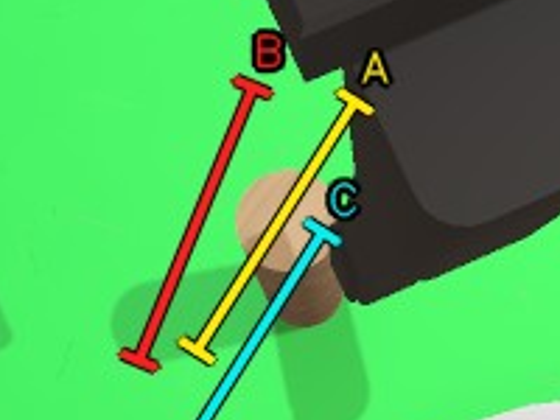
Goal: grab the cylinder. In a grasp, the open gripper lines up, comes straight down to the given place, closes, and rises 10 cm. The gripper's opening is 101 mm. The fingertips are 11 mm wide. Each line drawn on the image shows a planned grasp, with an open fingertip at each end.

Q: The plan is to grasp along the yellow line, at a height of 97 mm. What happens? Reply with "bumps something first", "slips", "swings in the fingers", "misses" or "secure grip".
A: secure grip
